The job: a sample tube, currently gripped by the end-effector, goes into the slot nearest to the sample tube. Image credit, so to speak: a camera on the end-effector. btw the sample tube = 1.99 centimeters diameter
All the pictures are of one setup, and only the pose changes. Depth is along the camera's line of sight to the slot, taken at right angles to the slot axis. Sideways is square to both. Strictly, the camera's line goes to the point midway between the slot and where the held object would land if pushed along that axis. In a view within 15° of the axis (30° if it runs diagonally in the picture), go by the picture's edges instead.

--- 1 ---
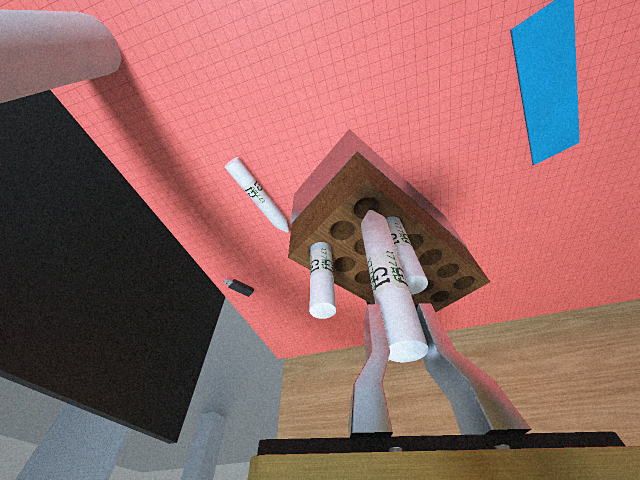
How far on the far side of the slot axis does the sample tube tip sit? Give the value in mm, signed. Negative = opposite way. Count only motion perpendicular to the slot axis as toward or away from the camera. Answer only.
1.4
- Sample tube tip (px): (370, 212)
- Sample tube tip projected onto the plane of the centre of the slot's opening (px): (370, 210)
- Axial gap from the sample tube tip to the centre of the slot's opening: 3.0 mm

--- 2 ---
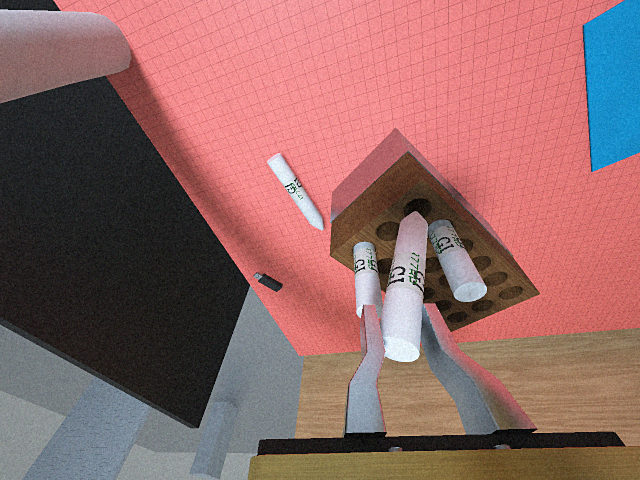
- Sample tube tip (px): (415, 213)
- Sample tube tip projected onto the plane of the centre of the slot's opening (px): (414, 212)
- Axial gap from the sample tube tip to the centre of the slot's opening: 2.6 mm

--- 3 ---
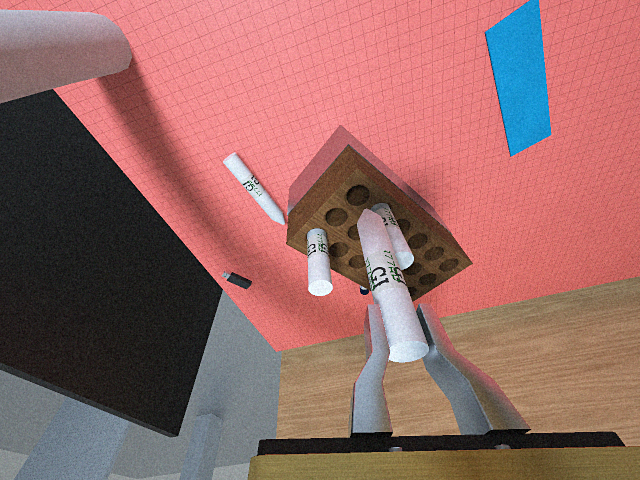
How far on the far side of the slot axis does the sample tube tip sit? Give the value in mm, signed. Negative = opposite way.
-1.5
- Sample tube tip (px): (366, 211)
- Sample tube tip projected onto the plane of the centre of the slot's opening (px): (360, 194)
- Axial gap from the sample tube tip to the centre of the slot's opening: 27.6 mm

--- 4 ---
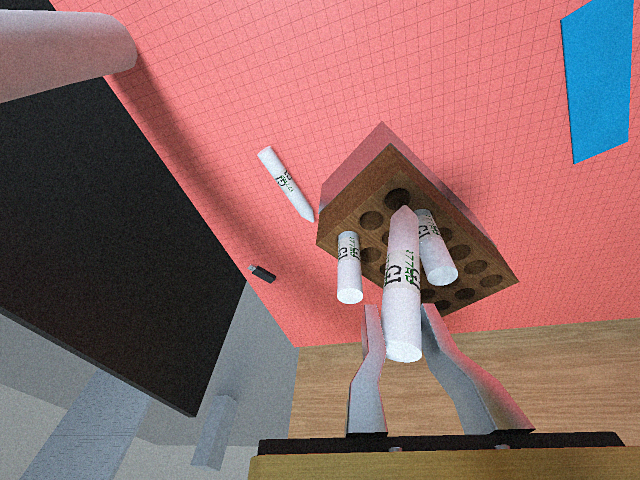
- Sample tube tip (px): (404, 207)
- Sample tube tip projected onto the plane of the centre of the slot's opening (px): (401, 199)
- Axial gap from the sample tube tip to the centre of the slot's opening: 12.6 mm

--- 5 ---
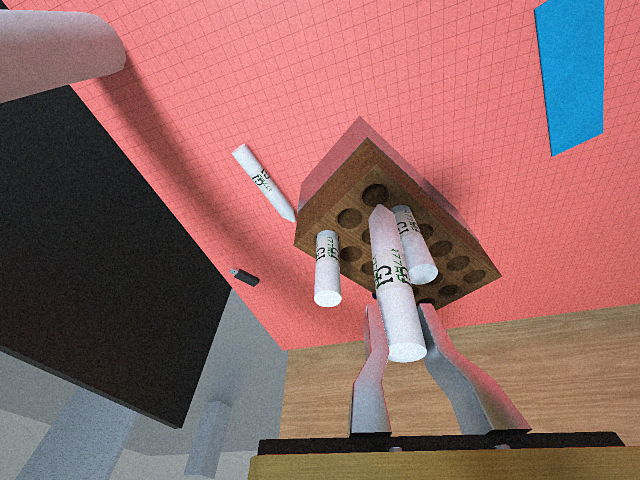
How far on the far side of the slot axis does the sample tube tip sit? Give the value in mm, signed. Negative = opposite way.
7.2
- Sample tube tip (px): (379, 206)
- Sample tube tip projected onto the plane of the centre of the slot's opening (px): (378, 204)
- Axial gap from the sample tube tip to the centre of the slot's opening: 3.9 mm

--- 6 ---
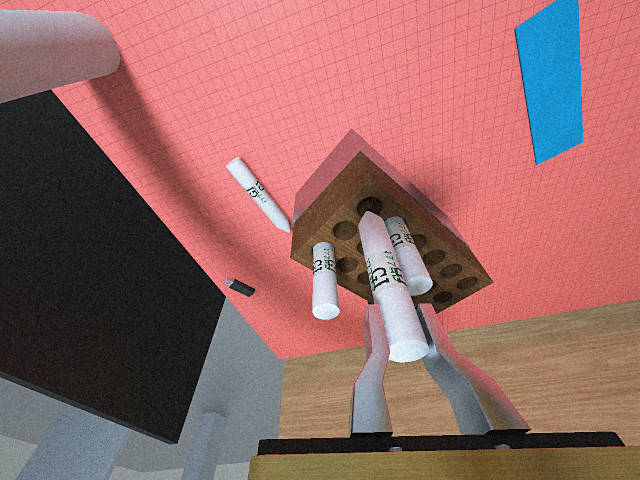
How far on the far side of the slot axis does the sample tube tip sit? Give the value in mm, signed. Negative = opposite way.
1.8
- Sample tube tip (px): (367, 213)
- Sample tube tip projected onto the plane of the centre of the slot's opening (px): (367, 212)
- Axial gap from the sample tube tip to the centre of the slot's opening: 1.4 mm

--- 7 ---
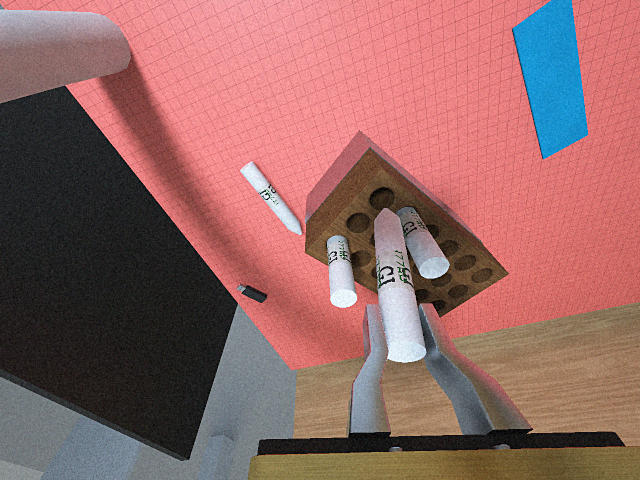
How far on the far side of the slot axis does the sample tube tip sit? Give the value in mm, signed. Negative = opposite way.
2.6
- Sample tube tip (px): (385, 210)
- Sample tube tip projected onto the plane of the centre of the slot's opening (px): (382, 203)
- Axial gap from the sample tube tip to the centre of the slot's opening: 12.1 mm

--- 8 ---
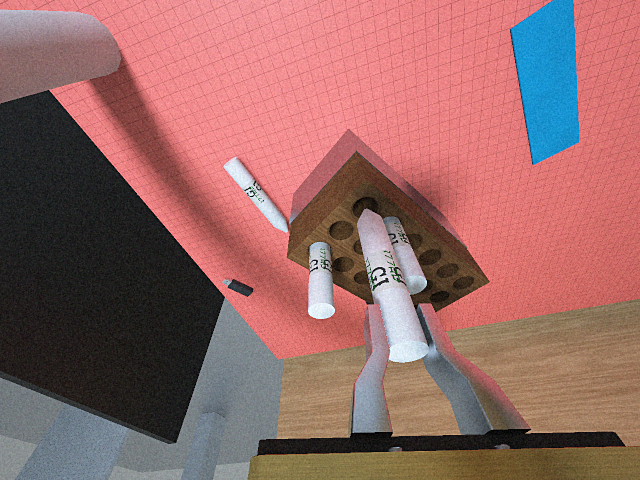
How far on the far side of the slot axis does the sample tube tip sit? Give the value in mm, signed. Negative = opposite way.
0.0
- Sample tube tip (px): (366, 211)
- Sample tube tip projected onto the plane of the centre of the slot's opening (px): (365, 209)
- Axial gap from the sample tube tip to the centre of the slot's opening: 2.3 mm
